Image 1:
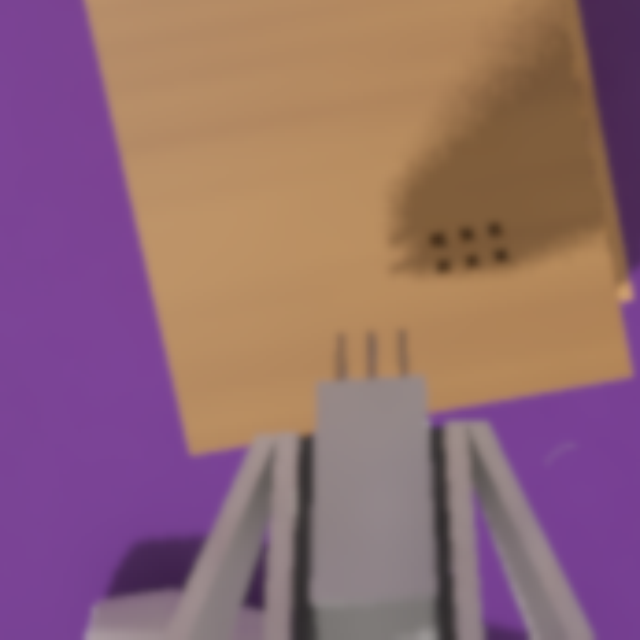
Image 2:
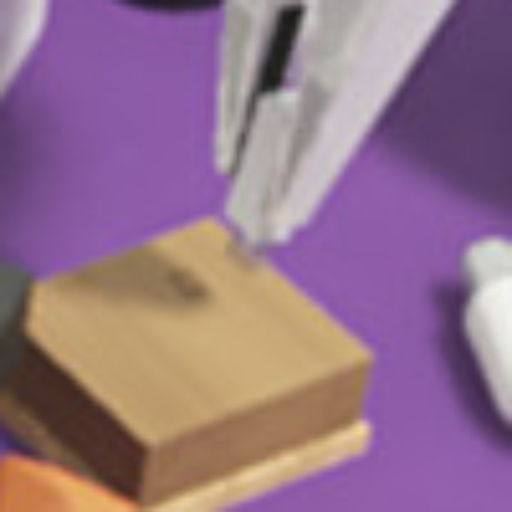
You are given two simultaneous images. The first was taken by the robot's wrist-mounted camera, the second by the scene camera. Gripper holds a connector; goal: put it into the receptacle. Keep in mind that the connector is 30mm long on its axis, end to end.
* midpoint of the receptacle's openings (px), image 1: (469, 248)
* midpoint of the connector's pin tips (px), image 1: (372, 348)
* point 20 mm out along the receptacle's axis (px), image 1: (475, 379)
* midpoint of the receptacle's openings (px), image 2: (189, 284)
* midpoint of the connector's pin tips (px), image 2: (244, 265)
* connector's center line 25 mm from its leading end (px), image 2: (284, 133)
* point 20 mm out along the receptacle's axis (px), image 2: (208, 185)
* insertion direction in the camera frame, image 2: [-0.05, 0.82, 0.57]
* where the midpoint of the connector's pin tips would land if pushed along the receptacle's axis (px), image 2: (234, 311)
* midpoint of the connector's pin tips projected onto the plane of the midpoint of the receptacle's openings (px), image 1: (374, 288)

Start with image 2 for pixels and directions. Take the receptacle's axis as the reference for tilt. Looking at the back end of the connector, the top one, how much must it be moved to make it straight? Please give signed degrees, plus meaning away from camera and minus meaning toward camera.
-6°

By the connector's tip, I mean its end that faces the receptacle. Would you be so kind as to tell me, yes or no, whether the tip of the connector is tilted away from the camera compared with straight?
No

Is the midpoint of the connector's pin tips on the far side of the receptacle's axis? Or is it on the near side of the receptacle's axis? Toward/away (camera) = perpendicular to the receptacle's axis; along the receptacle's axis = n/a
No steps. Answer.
near side

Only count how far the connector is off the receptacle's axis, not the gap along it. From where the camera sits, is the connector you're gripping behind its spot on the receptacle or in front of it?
In front

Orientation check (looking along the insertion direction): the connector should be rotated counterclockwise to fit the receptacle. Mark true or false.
True

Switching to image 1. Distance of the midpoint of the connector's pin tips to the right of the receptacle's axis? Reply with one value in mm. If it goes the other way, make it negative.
-8

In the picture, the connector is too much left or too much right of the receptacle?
Too much left
